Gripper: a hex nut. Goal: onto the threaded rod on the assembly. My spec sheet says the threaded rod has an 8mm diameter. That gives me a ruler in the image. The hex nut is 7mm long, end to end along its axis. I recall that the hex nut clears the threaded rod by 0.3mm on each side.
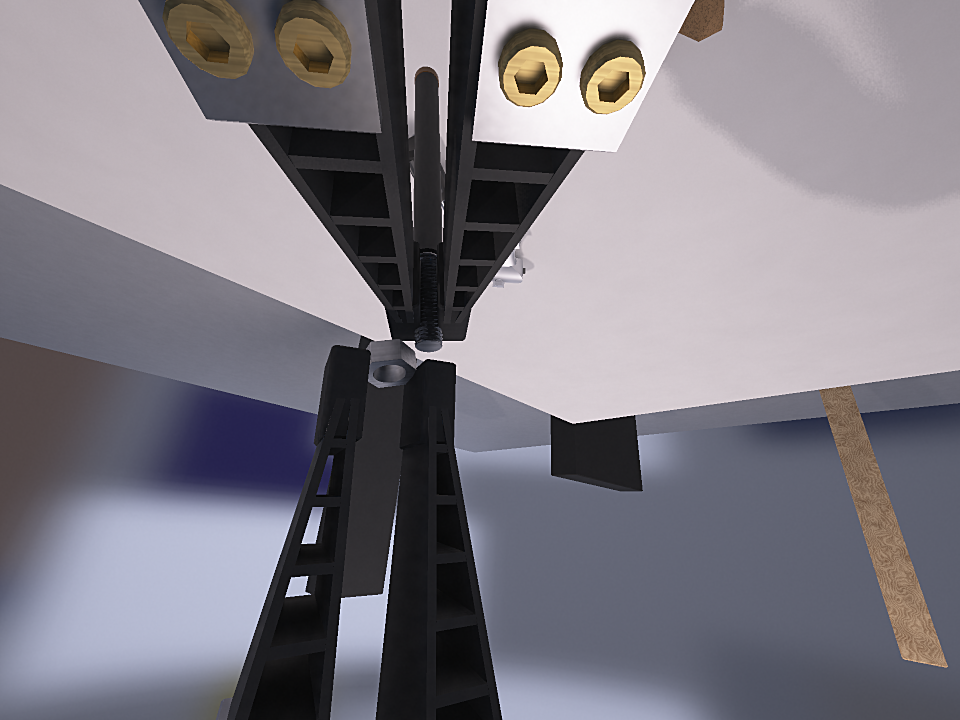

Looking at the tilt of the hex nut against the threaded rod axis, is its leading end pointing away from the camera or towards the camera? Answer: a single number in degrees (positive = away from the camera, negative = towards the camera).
11
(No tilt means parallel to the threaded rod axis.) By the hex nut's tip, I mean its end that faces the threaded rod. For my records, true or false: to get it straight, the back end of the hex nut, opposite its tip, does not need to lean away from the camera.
False
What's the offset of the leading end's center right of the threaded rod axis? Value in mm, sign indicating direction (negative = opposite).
-11.1
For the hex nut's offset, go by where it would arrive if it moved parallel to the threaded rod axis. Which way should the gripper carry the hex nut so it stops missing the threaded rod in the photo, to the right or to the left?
It should carry it to the right.
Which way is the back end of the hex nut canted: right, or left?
It's canted right.
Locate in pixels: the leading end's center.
(388, 353)
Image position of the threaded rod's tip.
(428, 346)
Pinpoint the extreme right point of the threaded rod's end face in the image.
(442, 347)
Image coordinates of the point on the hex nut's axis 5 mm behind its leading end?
(389, 368)
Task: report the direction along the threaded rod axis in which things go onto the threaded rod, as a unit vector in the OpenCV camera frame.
[-0.07, -0.92, 0.40]
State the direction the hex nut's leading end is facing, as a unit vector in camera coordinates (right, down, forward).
[-0.21, -0.81, 0.54]
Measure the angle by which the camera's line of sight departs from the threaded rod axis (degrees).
64°
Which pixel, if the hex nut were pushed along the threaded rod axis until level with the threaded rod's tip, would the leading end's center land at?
(388, 347)
